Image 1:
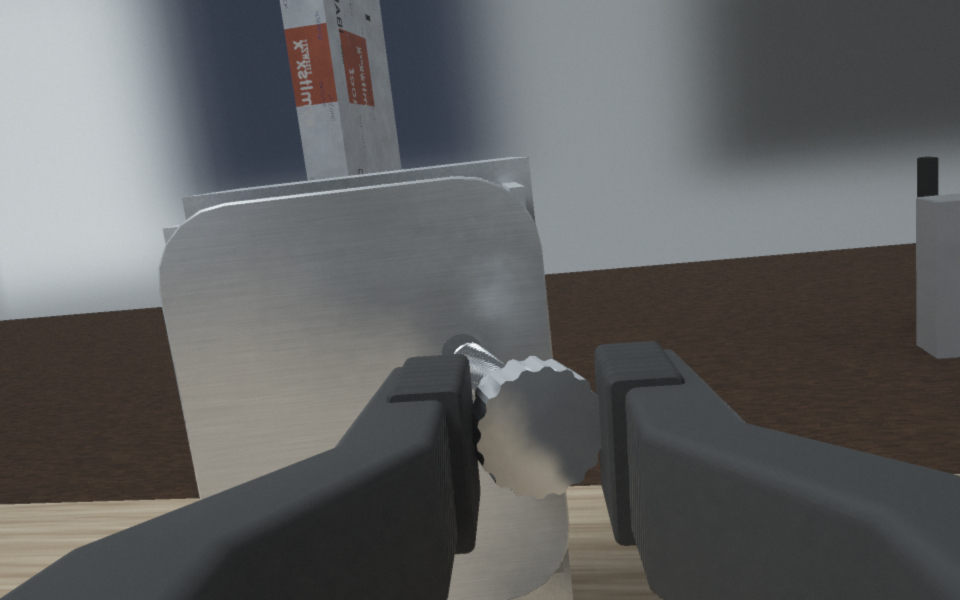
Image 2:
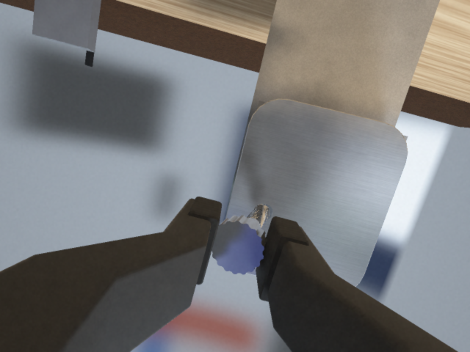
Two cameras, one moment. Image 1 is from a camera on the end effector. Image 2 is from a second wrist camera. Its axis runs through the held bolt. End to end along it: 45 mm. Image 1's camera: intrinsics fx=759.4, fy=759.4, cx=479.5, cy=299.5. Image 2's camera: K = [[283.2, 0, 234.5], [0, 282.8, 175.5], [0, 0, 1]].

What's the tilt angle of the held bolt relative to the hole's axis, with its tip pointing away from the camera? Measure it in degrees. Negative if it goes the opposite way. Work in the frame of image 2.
3
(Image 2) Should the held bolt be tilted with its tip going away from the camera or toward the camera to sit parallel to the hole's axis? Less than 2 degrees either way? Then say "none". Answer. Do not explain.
Toward
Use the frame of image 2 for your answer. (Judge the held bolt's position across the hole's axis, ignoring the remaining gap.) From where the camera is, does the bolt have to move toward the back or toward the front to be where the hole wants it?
back
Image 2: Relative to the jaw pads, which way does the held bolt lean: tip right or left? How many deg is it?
Right, 17 degrees
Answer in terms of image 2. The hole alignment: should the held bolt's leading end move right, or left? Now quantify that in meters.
Right, 0.0010 m
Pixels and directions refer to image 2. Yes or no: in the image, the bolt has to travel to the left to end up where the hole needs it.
No
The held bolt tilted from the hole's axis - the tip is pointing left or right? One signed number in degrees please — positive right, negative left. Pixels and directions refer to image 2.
12
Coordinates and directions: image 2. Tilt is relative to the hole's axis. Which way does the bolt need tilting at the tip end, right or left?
Left
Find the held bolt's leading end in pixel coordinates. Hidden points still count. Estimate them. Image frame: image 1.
(470, 361)
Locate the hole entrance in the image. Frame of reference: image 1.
(462, 354)
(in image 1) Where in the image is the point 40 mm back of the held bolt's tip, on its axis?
(532, 422)
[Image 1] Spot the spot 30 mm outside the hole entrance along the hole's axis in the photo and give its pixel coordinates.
(464, 402)
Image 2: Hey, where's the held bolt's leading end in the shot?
(262, 211)
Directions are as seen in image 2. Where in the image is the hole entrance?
(264, 212)
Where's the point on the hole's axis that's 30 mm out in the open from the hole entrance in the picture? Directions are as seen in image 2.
(265, 236)
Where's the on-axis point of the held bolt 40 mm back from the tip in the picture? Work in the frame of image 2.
(240, 242)
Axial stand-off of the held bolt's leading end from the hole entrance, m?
0.0029 m
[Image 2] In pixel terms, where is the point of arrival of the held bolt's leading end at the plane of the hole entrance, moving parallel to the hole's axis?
(262, 209)
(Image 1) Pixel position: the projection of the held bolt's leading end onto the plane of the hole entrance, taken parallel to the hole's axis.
(469, 357)
